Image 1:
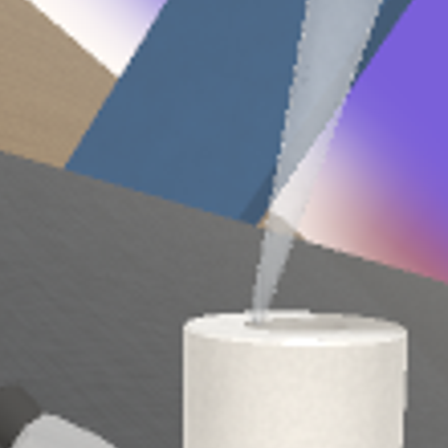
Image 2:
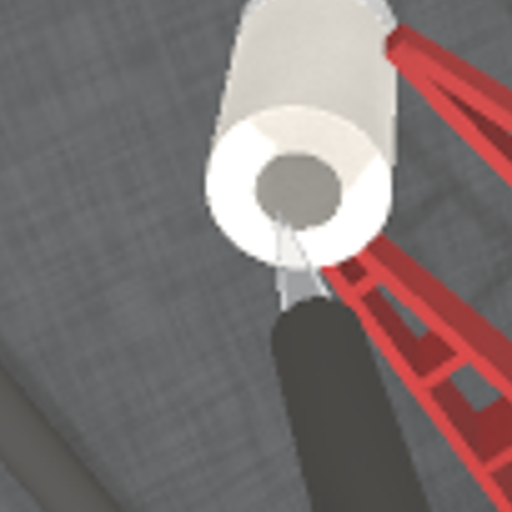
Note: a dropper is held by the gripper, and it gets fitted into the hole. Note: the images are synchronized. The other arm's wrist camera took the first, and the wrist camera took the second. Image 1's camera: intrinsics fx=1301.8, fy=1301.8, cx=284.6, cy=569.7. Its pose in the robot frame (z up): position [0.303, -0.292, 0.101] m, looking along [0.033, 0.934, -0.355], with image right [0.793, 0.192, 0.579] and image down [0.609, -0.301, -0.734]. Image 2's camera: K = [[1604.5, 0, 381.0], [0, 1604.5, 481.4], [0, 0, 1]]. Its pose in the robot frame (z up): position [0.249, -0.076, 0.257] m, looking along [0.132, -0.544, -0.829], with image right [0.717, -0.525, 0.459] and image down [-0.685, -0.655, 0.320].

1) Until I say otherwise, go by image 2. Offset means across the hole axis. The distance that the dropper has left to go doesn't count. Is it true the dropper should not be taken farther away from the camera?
Yes

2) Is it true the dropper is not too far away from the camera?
No

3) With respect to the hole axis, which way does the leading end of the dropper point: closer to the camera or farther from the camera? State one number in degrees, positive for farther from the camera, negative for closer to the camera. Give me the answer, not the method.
10.3

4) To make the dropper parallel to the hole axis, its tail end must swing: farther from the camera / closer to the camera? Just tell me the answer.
farther

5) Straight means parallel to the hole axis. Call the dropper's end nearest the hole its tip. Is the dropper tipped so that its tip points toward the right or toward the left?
Its tip points toward the left.

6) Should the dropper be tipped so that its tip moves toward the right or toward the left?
Its tip should move toward the right.

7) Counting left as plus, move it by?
-2.0 mm
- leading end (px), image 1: (255, 322)
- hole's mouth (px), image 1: (296, 325)
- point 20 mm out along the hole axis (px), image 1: (301, 123)
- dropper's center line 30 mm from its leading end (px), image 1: (338, 21)
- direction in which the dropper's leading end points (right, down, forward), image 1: [-0.27, 0.90, 0.33]
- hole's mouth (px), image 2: (298, 192)
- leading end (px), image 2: (278, 216)
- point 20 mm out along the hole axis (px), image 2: (286, 280)
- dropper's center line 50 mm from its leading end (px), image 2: (338, 407)
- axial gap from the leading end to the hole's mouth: 0.0003 m
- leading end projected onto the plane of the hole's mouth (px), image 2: (279, 215)
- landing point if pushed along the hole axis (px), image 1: (255, 325)

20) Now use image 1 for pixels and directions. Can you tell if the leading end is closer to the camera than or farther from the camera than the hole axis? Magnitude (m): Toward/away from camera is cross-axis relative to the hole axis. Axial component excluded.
closer, 0.0008 m
